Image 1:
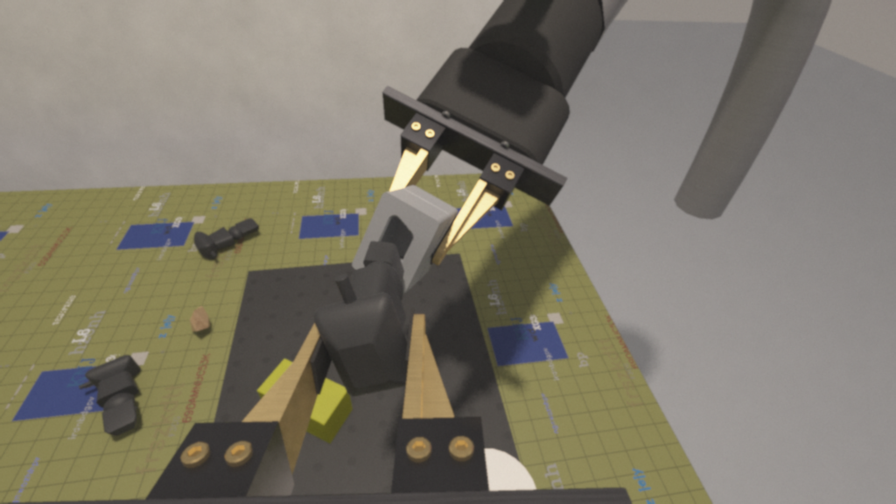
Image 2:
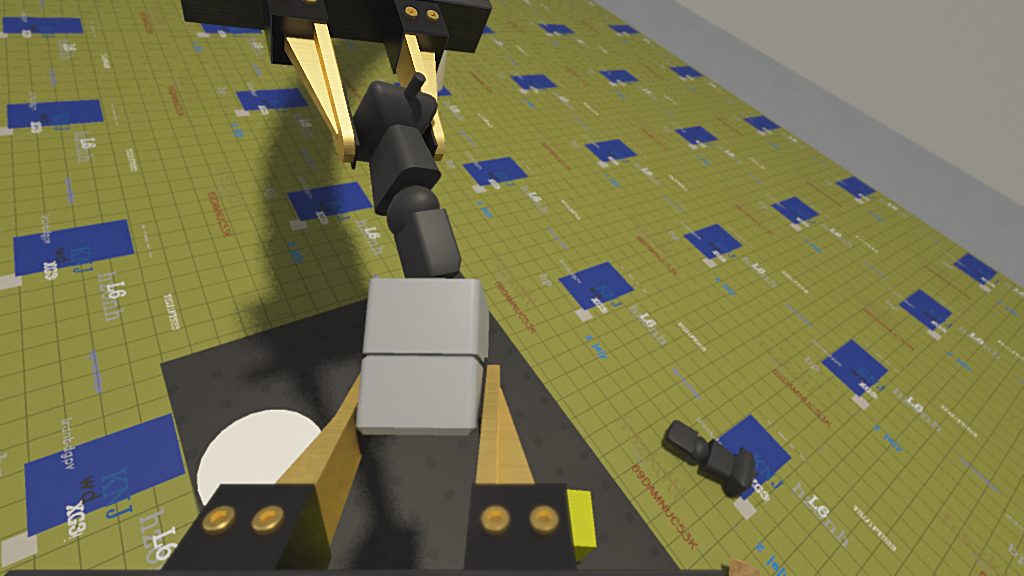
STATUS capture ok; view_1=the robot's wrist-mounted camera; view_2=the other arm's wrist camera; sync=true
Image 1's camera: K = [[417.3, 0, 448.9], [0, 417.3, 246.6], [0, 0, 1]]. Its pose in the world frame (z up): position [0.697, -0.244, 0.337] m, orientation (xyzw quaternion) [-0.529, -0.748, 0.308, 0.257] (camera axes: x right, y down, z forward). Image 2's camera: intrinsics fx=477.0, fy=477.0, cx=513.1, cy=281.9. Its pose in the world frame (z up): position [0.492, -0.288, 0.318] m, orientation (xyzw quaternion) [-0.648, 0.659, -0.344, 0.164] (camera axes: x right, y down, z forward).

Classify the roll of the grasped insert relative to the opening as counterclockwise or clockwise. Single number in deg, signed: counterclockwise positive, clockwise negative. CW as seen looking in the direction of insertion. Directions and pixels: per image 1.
39

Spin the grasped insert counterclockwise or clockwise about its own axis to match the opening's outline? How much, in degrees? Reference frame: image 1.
39° clockwise
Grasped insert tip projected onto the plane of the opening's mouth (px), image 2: x=433, y=300
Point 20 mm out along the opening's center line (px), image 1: x=373, y=257
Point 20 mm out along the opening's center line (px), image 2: x=440, y=229
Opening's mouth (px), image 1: x=393, y=245
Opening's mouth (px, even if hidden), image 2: x=436, y=297
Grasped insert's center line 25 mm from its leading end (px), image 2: x=412, y=211
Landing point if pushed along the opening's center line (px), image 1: x=393, y=254

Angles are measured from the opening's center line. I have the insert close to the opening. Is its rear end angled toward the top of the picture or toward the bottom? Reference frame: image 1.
Bottom

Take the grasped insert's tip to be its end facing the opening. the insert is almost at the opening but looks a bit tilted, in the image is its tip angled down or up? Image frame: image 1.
its tip is angled up.
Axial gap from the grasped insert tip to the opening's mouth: 4.5 mm
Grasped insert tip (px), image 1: x=389, y=257
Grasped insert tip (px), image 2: x=434, y=285
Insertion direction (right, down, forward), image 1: [0.25, -0.23, 0.94]

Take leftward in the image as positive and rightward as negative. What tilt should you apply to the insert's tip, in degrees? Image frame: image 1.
-15°

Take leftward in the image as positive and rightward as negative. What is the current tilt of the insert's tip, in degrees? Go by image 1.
15°

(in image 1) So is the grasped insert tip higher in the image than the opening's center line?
No
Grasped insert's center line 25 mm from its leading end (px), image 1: x=382, y=288
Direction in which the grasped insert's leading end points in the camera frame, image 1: [-0.02, -0.43, 0.90]
